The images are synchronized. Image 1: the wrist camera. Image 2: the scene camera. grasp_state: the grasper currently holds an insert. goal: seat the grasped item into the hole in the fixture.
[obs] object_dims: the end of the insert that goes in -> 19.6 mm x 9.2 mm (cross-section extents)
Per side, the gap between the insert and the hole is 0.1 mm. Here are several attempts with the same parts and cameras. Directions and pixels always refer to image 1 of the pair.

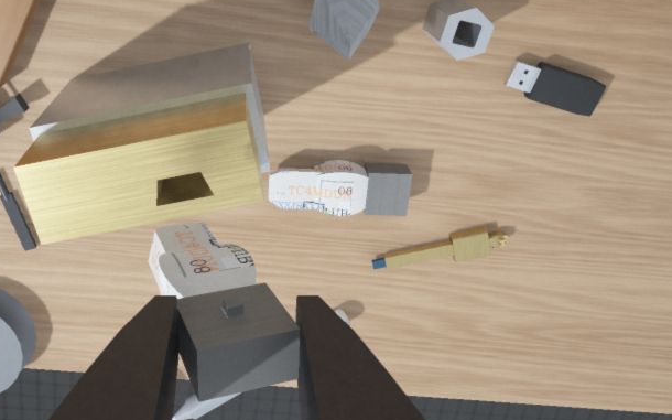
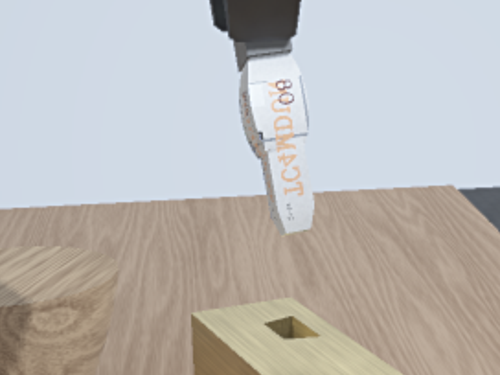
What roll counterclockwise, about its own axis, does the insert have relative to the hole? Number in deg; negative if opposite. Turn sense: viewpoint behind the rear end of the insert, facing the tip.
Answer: -11.8

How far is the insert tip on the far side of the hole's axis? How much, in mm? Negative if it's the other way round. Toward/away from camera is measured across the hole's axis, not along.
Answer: 2.2

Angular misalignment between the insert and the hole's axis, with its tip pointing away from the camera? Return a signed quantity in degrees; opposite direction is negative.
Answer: 8.8

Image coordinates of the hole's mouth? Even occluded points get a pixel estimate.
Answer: (182, 188)

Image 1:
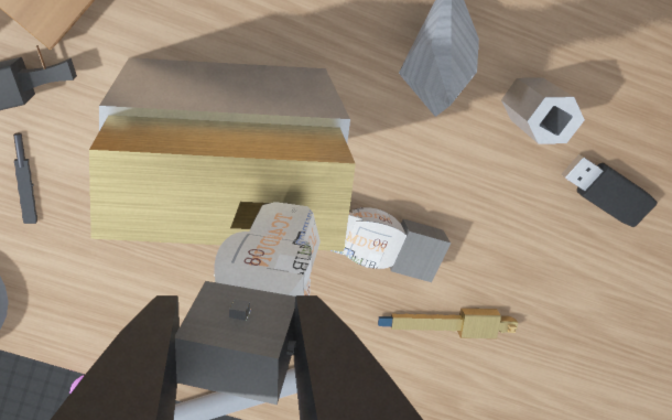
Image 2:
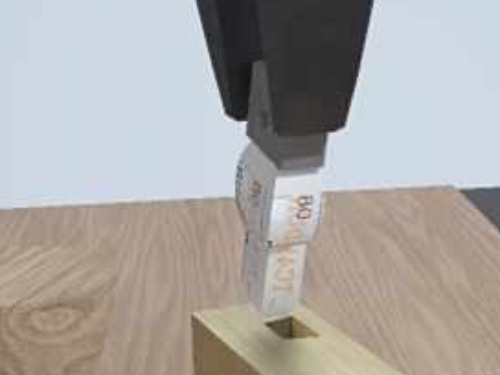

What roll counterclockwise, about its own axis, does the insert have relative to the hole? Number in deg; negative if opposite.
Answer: 3.3

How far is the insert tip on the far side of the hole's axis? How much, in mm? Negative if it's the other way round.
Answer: -2.5

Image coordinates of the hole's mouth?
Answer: (263, 216)

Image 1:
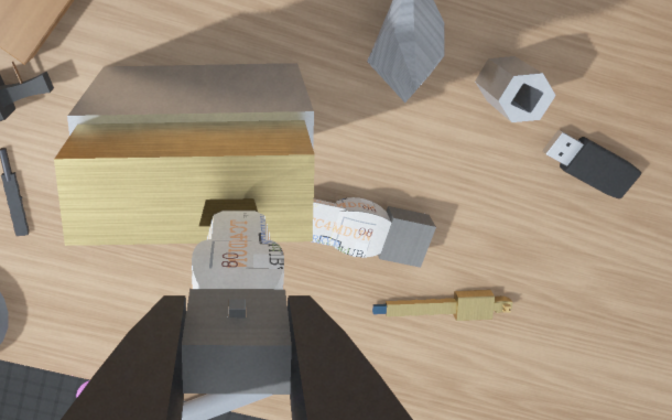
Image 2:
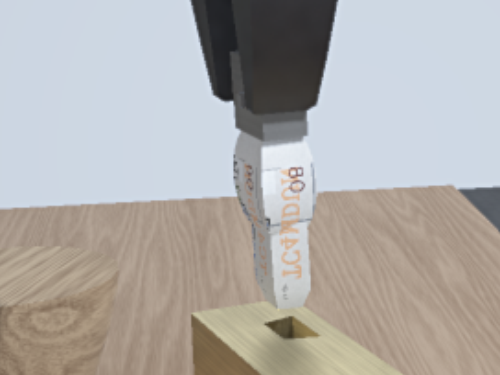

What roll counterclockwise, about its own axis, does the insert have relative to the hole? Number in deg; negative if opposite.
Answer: -1.1

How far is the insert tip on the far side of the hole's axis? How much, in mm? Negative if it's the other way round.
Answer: -0.9

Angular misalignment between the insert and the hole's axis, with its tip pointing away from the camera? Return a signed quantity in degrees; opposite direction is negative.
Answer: 2.0

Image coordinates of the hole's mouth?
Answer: (230, 212)

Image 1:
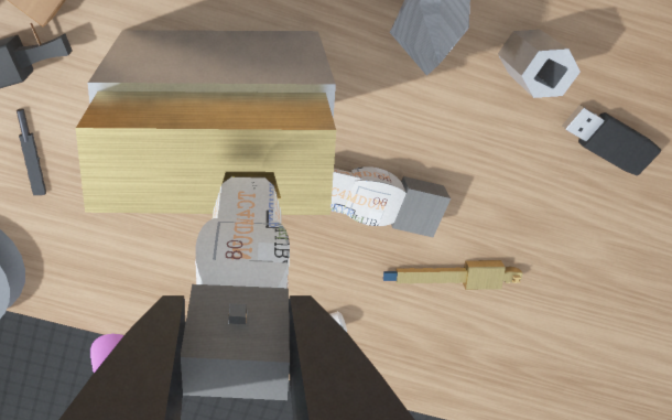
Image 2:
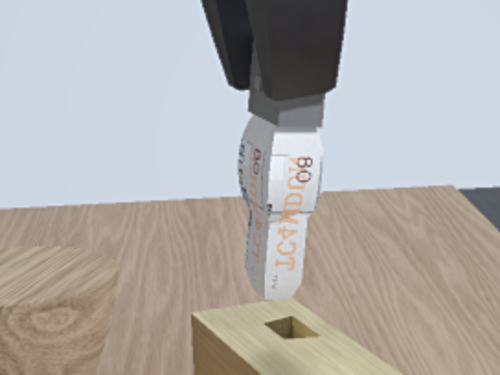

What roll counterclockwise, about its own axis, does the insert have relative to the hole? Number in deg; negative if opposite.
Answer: -0.4

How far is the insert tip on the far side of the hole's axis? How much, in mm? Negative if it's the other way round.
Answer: -5.6

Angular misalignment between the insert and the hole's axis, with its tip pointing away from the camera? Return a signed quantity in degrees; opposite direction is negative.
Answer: -6.5

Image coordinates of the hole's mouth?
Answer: (249, 184)

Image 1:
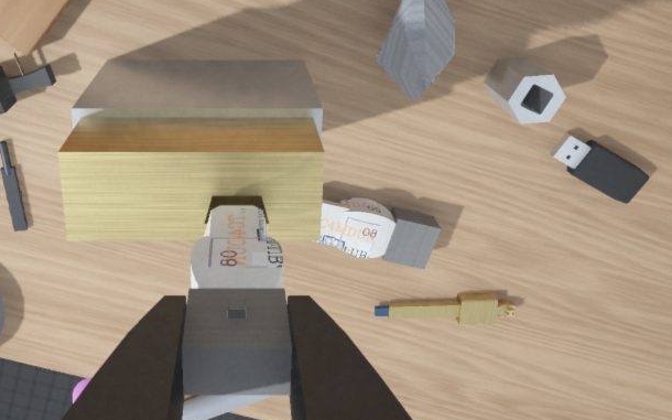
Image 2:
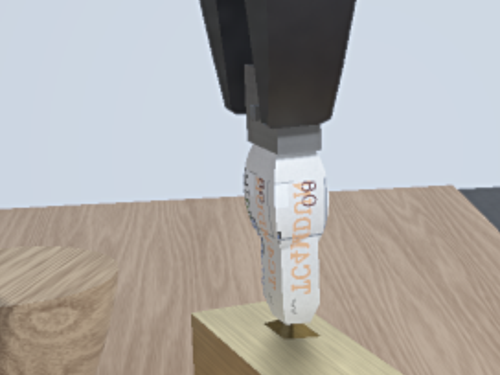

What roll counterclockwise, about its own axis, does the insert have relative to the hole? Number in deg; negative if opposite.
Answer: 0.0

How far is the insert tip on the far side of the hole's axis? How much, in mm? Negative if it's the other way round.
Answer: 0.0

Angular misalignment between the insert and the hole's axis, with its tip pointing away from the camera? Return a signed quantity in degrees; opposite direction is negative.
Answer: 0.0

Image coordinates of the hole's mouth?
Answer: (236, 209)
